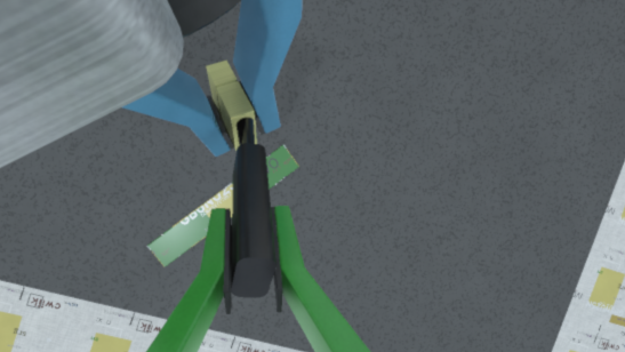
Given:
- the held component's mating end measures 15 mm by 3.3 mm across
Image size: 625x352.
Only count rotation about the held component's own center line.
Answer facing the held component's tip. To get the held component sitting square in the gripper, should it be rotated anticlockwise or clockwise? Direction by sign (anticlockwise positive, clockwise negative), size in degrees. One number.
-10

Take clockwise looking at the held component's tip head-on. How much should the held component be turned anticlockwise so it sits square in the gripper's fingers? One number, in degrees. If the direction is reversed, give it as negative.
-10
